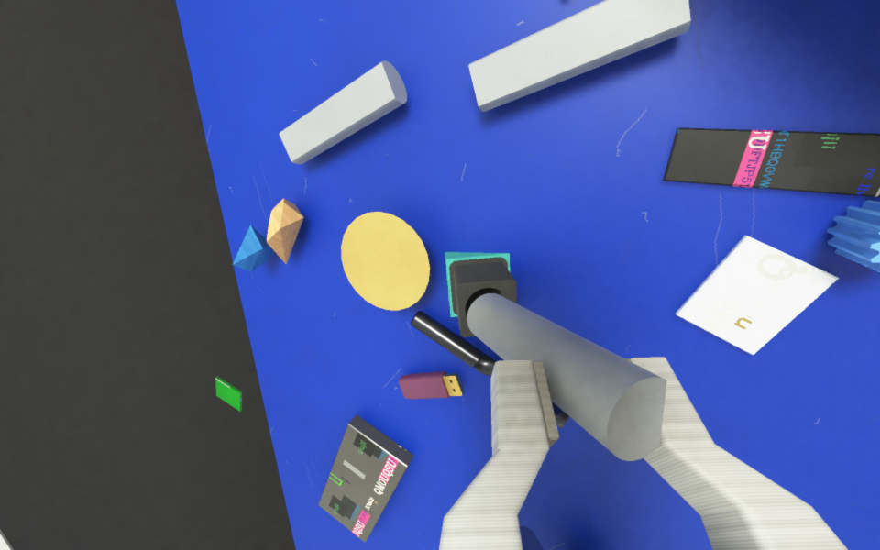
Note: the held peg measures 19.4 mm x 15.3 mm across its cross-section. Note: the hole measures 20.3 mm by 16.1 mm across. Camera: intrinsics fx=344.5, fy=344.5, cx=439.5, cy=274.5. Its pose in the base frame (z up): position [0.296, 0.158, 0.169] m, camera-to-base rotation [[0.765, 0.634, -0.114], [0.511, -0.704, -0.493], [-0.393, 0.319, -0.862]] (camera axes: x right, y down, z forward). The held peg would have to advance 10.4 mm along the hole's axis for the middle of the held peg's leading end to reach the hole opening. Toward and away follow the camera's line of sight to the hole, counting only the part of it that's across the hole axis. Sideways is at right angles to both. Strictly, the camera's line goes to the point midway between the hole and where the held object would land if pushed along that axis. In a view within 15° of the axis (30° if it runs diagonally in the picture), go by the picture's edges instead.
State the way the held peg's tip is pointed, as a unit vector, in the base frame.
[-0.46, -0.49, -0.74]
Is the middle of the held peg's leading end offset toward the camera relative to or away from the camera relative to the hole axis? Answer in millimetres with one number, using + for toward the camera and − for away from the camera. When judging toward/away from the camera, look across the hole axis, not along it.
1.9
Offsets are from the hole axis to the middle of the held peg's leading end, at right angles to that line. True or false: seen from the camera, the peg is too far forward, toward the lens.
True
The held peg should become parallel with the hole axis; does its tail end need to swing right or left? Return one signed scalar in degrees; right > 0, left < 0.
-18.4
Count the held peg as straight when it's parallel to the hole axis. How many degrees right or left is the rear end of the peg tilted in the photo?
18.4° right.
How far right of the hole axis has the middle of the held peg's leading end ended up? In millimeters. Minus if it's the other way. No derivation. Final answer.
-0.6
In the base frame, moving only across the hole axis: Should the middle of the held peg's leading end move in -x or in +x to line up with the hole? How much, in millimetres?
+x, 1.8 mm
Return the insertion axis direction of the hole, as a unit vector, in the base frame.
[-0.32, -0.26, -0.91]
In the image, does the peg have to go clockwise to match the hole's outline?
No.
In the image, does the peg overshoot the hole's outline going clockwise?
Yes.
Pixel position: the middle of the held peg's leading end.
(488, 316)
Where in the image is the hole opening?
(487, 309)
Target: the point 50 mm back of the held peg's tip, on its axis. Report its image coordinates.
(569, 370)
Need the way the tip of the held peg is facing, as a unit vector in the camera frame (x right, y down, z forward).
[-0.31, -0.19, 0.93]
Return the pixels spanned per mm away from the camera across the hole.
2.1
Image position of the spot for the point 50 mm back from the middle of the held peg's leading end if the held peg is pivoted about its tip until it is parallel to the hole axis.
(516, 393)
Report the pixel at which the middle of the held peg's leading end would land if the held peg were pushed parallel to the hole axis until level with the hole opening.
(485, 306)
